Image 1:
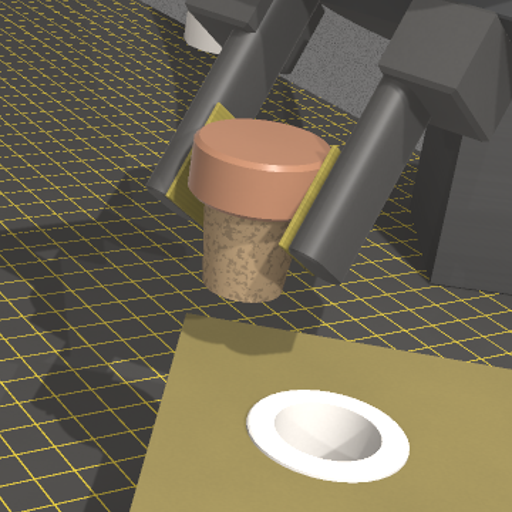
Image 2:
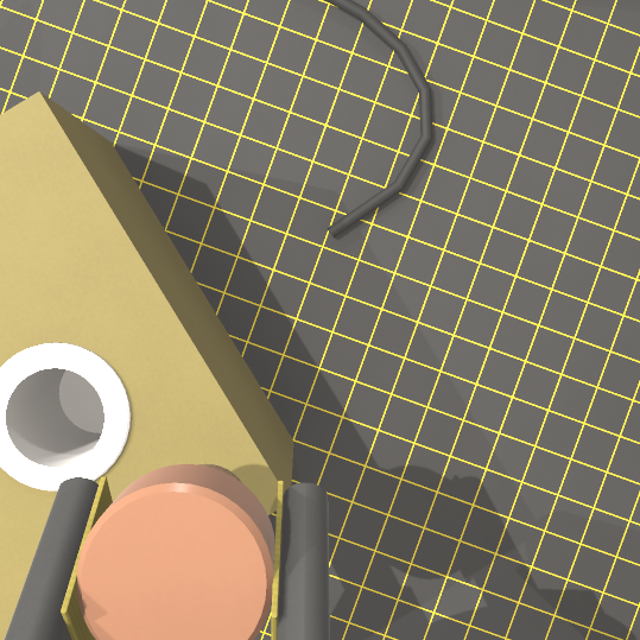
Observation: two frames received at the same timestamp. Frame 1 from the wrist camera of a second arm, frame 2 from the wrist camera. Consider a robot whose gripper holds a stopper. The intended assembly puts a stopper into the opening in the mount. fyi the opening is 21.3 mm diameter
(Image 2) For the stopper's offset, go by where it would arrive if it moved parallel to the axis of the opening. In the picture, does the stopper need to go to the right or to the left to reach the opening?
It needs to go to the left.
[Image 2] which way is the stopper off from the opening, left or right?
right
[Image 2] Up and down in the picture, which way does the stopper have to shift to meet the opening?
Up
